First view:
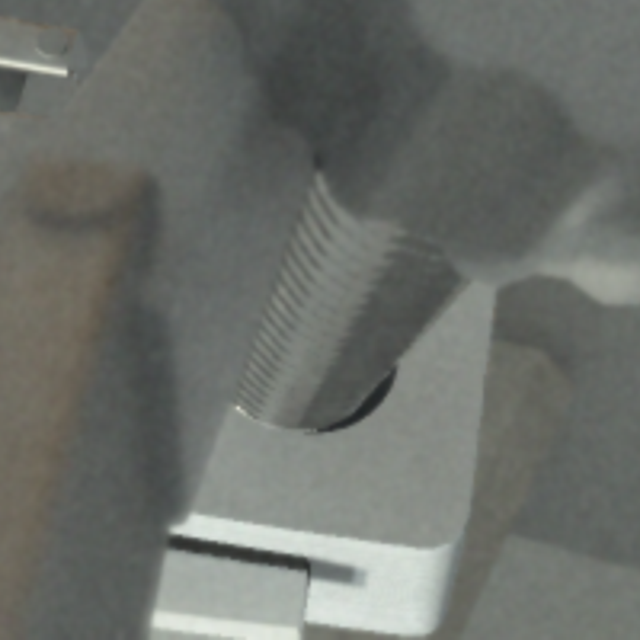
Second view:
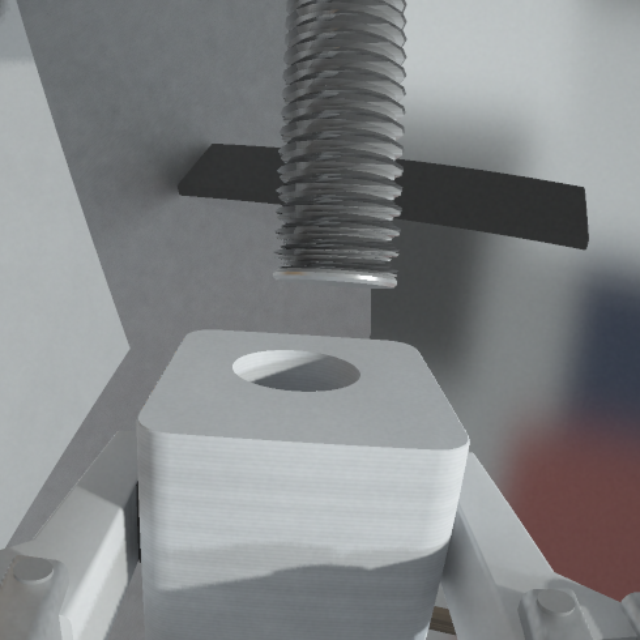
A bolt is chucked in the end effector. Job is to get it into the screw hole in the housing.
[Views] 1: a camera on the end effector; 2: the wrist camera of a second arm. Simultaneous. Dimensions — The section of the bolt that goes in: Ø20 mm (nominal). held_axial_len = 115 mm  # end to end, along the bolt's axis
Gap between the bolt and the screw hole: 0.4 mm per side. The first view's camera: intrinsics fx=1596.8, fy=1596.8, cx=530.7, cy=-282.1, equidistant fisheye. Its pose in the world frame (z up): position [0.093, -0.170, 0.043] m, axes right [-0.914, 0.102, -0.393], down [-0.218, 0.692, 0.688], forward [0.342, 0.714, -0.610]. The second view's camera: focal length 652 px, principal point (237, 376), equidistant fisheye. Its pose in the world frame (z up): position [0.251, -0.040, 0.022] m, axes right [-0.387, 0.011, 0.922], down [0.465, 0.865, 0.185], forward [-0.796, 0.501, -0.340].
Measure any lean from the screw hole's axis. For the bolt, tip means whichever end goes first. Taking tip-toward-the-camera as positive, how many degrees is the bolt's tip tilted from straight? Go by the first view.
-4 degrees

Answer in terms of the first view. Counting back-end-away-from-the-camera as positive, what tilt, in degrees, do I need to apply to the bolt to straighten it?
4 degrees

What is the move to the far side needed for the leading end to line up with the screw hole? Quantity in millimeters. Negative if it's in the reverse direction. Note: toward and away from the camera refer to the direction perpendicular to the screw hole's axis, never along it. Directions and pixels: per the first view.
4.4

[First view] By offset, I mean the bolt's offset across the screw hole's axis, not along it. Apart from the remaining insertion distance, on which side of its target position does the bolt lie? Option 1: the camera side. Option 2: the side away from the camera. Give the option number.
1

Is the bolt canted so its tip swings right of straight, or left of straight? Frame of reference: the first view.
Left

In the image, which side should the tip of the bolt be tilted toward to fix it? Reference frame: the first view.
Right

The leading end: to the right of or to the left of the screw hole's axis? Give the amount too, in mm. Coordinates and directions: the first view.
2.7 mm left
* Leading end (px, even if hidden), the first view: (291, 352)
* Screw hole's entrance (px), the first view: (314, 353)
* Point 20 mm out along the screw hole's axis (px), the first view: (308, 298)
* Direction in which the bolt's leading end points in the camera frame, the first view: [-0.31, 0.61, 0.73]
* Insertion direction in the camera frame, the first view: [-0.09, 0.66, 0.75]
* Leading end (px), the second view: (334, 283)
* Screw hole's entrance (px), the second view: (296, 369)
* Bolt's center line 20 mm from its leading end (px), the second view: (341, 157)
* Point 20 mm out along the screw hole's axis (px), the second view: (304, 246)
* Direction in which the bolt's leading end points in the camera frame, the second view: [-0.06, 0.99, 0.11]
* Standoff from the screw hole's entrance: 14.6 mm
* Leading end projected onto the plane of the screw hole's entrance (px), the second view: (327, 373)
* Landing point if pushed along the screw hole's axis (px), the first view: (296, 389)

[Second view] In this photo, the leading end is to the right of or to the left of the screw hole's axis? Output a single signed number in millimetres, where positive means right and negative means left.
5.0

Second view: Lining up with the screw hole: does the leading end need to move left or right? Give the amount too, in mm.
5.0 mm left
